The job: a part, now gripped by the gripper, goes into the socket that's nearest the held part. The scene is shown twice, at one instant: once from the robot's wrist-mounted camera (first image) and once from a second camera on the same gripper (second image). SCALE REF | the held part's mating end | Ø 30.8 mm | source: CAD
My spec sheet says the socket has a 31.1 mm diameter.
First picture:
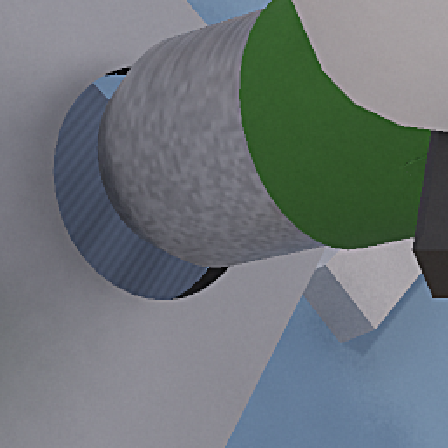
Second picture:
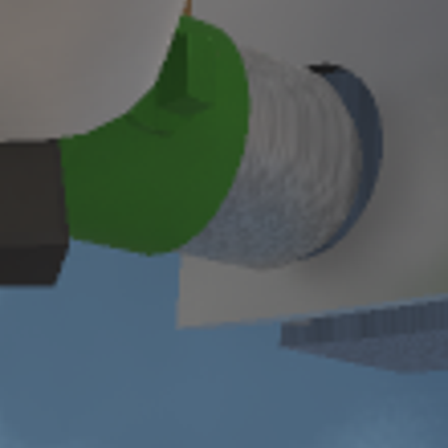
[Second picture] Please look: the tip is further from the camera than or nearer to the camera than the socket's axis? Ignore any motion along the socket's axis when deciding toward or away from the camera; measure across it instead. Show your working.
The second picture: tip at (301, 176), socket at (305, 160)
The first picture: tip at (177, 157), socket at (161, 180)
Let g be the gap along the axis, d the offset away from the second picture's camera, and s the offset downward in the second picture
s ≈ 2.4 mm
In the second picture it looks -0.2 mm out along the axis: 0.7 g + 0.71 d - 0.01 s = -0.2
In the first picture it looks -2.3 mm across the axis (down is positive): 0.99 d - 0.15 s = -2.3
Solving: g = 1.7 mm, d = -2.0 mm
Answer: Nearer
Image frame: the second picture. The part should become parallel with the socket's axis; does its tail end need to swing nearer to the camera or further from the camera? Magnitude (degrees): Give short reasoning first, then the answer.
If it were straight, the part would be seen about 44° from end-on
It's seen about 47° from end-on
Its tail end leans 47 - 44 = 3° further from the camera, so its tip points nearer to the camera
Answer: Nearer, 3°
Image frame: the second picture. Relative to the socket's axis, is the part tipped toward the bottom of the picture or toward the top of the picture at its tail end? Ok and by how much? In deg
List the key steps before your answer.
Tip at (301, 176)
30 mm back along its center line: (149, 131)
If it were straight, that would be at (155, 129)
The difference has a component of 3.5 px toward the bottom of the picture
At about 7.36 px/mm, that's 3.5 / 7.36 = 0.5 mm
Its tail end leans asin(0.5 / 30) = 1° that way, so its tip points toward the top of the picture
Answer: Down, 1°
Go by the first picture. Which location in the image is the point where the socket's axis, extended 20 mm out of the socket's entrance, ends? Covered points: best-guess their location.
(277, 145)
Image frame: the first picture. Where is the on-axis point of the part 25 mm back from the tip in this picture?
(328, 118)
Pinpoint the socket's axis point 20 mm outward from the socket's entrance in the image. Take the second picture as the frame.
(213, 130)
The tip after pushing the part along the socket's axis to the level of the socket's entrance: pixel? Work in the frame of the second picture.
(308, 178)
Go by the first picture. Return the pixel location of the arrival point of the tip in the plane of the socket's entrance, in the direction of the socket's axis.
(168, 160)
